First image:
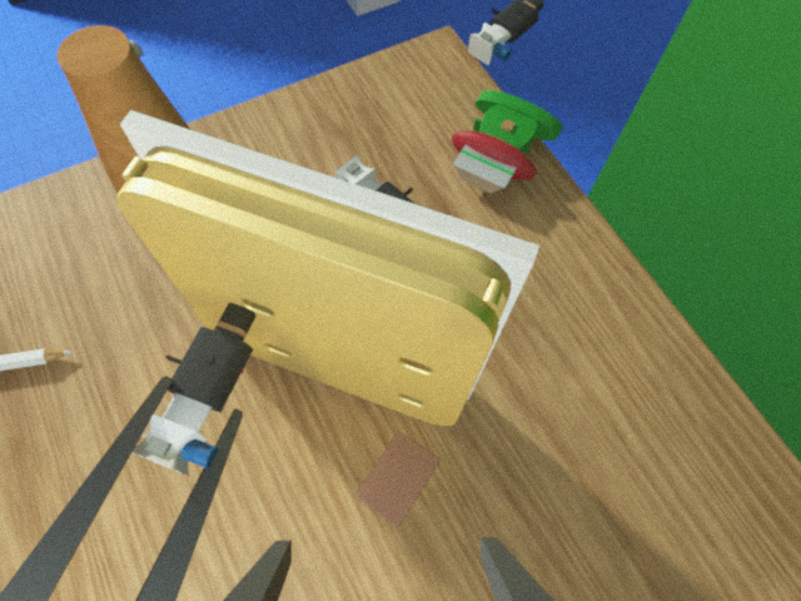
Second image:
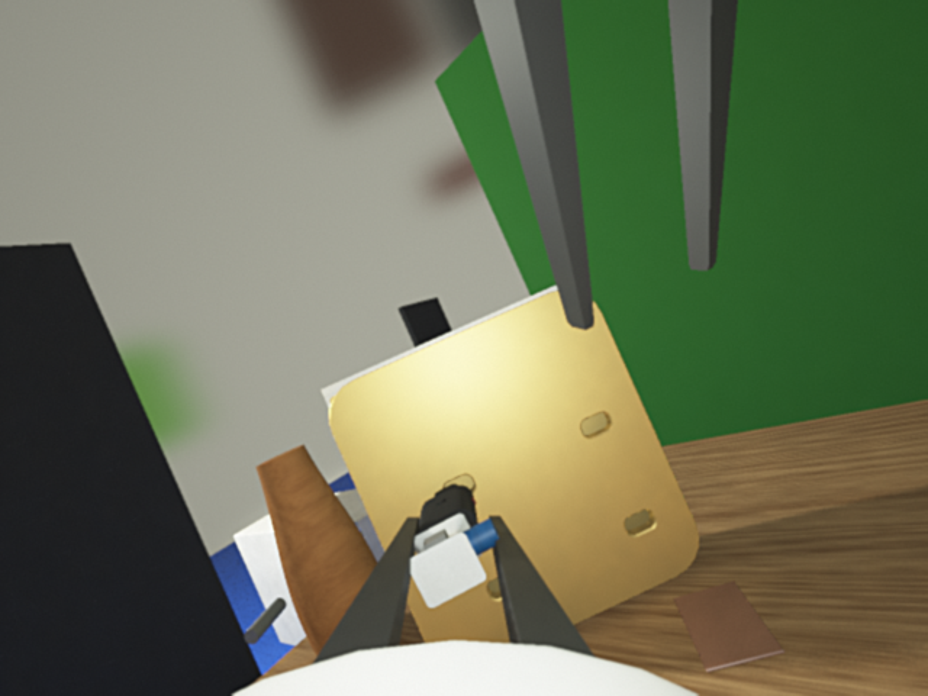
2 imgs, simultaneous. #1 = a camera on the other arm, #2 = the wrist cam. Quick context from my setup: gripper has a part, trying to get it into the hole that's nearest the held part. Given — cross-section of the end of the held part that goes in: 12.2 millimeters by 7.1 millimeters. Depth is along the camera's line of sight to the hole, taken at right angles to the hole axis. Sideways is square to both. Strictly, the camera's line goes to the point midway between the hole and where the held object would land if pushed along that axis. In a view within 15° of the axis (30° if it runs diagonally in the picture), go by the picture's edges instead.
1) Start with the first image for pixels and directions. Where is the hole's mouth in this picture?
(258, 308)
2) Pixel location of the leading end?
(242, 309)
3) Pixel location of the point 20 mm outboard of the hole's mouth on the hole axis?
(235, 350)
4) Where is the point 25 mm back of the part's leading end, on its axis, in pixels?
(213, 363)
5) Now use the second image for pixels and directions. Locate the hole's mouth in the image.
(459, 488)
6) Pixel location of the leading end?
(447, 494)
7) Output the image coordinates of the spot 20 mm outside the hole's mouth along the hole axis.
(459, 503)
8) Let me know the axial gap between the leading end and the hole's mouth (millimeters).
3 mm
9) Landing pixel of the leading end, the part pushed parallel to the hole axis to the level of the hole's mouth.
(447, 492)
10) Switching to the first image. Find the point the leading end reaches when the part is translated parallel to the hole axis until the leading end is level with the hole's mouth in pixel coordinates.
(245, 303)
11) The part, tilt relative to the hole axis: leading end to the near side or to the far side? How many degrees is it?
near side, 0.8°
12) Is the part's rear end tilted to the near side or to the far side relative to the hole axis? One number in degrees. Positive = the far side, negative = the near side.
0.8
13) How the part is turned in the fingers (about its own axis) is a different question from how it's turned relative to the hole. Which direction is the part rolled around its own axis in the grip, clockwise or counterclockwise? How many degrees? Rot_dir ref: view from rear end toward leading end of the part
counterclockwise, 26.7°
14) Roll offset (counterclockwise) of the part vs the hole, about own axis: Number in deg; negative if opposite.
3.0
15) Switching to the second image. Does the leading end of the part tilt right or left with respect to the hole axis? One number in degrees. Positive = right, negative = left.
-0.3
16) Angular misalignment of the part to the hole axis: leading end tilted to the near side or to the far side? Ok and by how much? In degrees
near side, 0.8°
